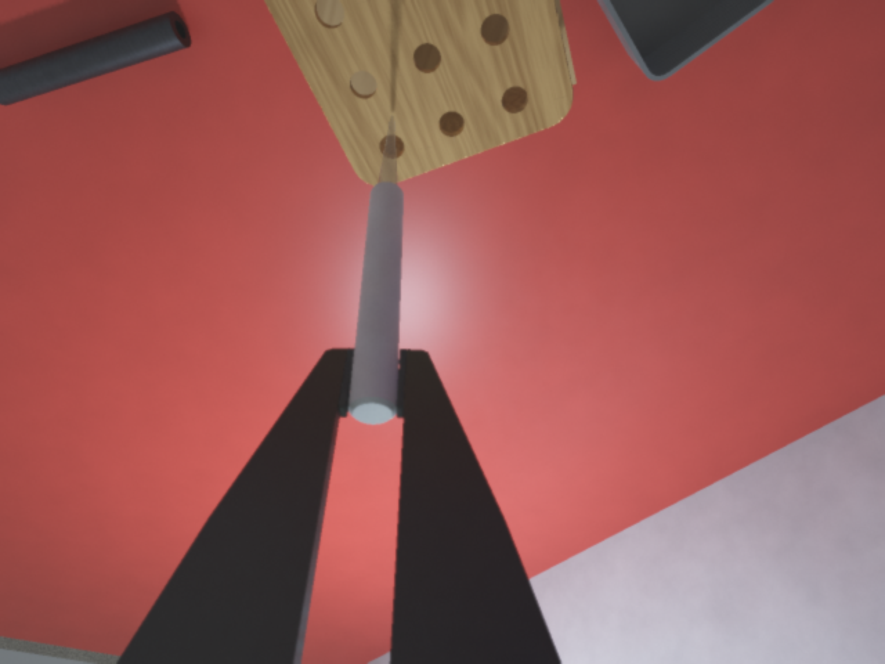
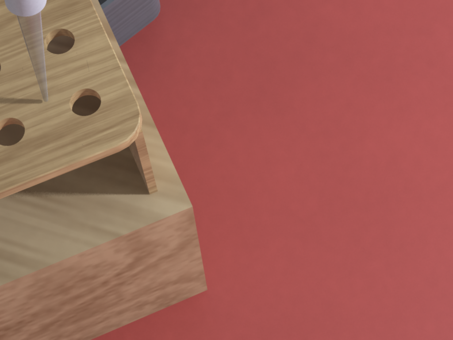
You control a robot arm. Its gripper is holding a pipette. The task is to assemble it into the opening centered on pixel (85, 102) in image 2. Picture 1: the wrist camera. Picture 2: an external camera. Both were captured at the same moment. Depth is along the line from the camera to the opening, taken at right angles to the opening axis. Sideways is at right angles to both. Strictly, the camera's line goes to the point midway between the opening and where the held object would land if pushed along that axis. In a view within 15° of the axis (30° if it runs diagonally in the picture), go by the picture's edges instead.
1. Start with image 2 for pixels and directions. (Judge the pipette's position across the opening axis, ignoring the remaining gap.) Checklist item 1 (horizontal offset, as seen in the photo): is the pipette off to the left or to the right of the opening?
Left
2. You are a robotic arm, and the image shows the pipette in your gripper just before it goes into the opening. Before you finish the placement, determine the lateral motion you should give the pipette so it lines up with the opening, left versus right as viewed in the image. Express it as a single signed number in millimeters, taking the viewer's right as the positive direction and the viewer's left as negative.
+10.8 mm
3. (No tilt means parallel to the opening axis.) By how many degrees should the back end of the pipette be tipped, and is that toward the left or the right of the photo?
6°, toward the left.
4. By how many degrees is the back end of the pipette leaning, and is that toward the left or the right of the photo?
6°, toward the right.
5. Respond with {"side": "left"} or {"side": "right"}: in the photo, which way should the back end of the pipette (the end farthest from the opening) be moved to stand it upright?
{"side": "left"}
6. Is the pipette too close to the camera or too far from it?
Too far
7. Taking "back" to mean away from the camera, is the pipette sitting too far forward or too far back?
too far back
